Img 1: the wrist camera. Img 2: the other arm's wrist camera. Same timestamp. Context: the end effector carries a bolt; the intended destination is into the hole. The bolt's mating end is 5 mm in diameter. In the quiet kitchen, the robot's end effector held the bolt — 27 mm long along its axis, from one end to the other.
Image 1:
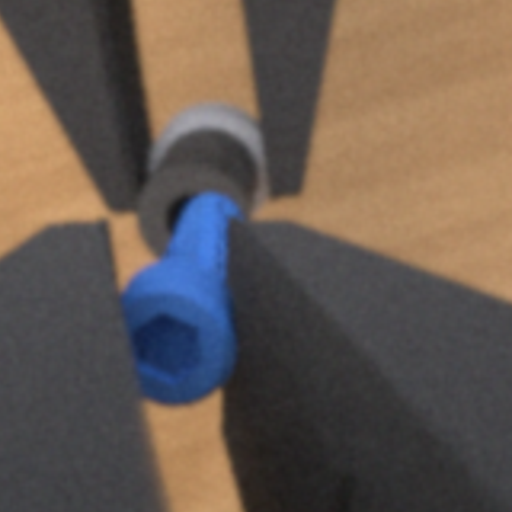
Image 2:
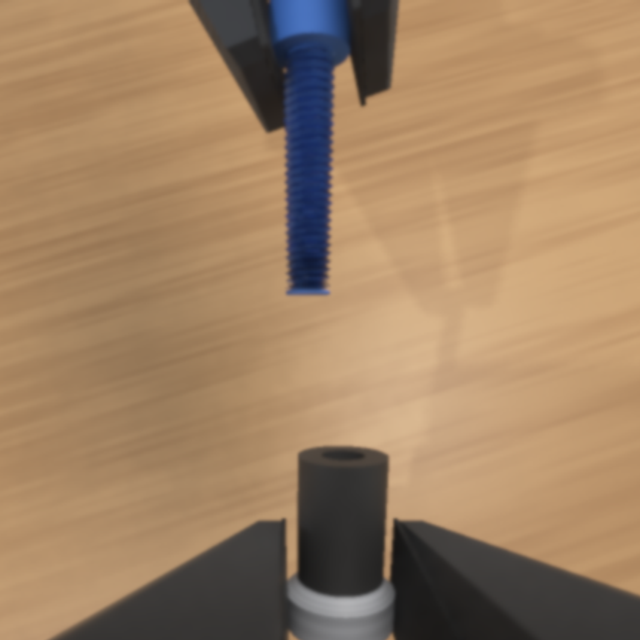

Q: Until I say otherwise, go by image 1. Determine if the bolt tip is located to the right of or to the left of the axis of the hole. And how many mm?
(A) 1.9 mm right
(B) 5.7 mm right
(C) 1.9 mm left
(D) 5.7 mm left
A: A
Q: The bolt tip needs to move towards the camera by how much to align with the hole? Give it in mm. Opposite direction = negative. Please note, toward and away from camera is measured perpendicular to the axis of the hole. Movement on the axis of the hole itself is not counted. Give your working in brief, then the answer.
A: Image 1: tip at [213, 221], hole at [192, 219]
Image 2: tip at [307, 294], hole at [343, 455]
Let g be the gap along the axis, d the offset away from image 1's camera, and s the offset to the right in image 1
s ≈ 1.9 mm
In image 1 it looks -0.5 mm out along the axis: 0.33 g + 0.94 d - 0.02 s = -0.5
In image 2 it looks 17.1 mm out along the axis: 0.97 g + 0.22 d + 0.08 s = 17.1
Solving: g = 19.1 mm, d = -7.2 mm
Answer: -7.2
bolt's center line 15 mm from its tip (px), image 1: [191, 281]
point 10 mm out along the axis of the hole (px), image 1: [179, 253]
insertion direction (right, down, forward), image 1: [0.23, -0.17, 0.96]
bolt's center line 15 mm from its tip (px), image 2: [309, 138]
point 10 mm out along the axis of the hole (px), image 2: [345, 375]
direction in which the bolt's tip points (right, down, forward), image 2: [0.01, 0.97, 0.25]
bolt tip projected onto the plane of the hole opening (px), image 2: [306, 466]
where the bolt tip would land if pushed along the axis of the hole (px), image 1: [232, 162]
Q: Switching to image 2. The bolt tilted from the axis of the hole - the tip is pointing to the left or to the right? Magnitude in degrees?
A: 0°
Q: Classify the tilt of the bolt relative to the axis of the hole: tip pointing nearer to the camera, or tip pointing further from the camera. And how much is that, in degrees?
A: 2° further
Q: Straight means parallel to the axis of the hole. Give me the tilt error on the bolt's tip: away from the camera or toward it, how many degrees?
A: Away from the camera, 2°
